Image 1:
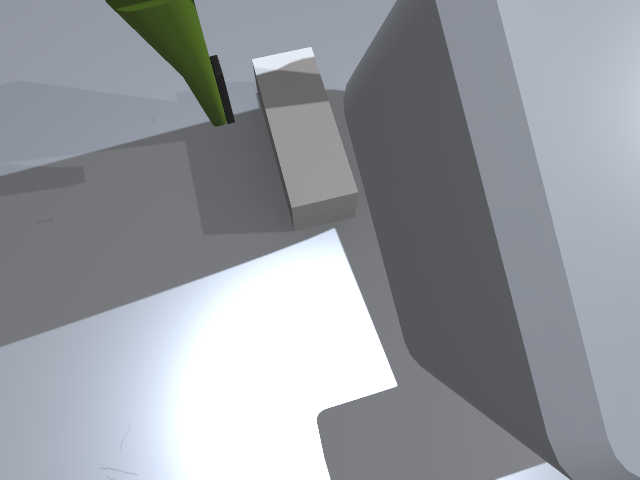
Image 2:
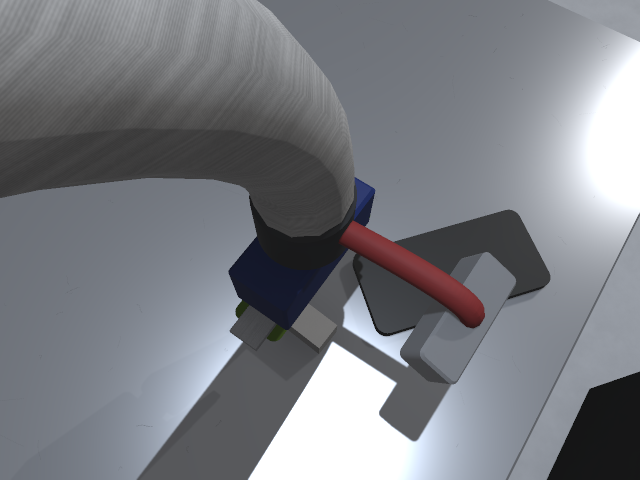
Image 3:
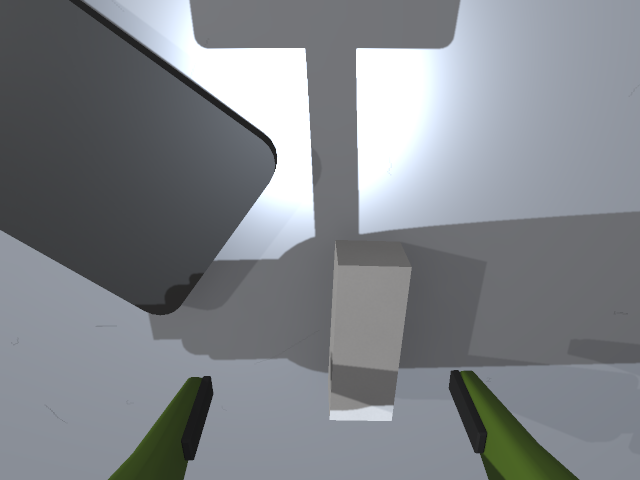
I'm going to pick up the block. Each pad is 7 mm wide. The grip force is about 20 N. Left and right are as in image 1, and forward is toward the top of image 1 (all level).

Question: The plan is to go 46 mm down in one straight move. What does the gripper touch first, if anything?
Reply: The table
